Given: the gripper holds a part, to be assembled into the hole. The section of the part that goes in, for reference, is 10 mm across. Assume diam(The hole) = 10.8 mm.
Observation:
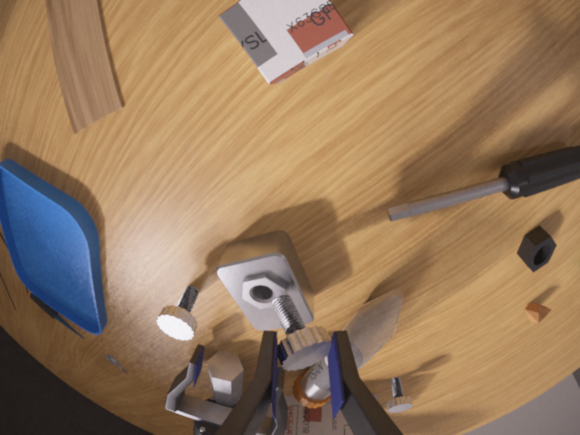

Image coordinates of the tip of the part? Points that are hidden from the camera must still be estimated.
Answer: (281,299)
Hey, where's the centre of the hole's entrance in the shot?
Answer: (262,294)
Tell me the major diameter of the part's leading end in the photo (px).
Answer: 19 px
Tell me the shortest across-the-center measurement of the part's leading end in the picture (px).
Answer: 11 px
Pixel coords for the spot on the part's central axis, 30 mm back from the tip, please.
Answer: (305,350)
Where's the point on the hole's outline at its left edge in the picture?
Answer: (251,292)
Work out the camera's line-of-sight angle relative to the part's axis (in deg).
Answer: 55 degrees
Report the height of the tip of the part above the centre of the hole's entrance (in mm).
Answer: 3.0 mm
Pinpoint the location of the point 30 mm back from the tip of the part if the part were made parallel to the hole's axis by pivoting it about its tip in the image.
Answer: (274,351)
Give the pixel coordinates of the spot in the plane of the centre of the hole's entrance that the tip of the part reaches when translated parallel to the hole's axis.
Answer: (282,295)
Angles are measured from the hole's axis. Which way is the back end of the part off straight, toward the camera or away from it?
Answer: Away from the camera, by 2°.
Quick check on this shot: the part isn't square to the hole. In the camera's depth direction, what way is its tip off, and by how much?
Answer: Toward the camera, 2°
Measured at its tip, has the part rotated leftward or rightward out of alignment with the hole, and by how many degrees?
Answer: Leftward, 26°
